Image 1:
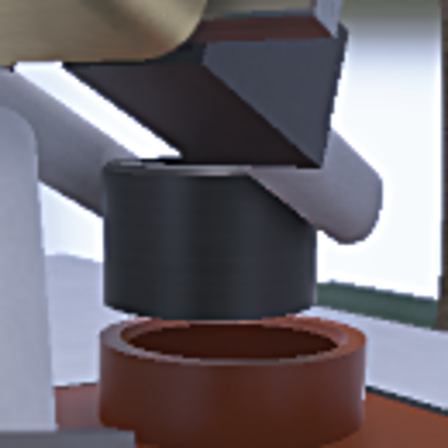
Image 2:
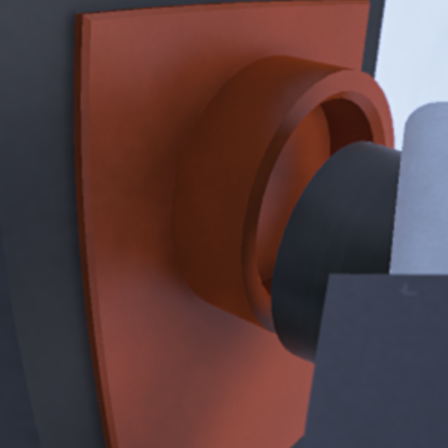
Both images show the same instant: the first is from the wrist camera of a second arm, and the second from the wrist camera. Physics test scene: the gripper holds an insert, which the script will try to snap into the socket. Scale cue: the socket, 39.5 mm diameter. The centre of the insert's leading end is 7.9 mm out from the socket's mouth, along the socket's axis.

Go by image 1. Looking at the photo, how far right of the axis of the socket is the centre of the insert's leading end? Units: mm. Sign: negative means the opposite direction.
-4.5

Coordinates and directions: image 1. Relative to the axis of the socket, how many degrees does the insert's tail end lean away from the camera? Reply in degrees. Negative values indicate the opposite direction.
-0.5

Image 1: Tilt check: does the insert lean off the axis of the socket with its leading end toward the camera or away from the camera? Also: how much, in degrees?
Away, 0.5 degrees

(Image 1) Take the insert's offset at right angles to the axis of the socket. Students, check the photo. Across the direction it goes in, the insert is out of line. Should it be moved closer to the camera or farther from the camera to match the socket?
Farther

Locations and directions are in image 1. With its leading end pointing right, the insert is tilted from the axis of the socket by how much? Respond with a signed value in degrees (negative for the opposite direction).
0.3

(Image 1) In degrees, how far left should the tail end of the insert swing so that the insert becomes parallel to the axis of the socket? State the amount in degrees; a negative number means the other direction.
-0.3

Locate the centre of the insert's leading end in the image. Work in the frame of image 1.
x=209, y=300

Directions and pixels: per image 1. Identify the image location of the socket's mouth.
x=233, y=335

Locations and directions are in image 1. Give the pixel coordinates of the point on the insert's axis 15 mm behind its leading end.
x=210, y=217

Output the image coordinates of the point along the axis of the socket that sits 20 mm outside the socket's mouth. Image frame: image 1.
x=235, y=228

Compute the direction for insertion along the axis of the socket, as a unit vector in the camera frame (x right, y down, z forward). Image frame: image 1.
[0.01, 1.00, 0.06]

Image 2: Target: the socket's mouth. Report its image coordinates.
x=328, y=205

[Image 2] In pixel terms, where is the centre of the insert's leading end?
x=339, y=251

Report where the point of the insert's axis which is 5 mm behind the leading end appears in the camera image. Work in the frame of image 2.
x=364, y=260

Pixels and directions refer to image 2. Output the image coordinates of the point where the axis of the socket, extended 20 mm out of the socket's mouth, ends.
x=426, y=237

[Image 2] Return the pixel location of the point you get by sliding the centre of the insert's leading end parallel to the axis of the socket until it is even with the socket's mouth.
x=302, y=237

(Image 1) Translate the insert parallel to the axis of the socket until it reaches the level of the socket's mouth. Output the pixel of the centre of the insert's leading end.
x=208, y=343
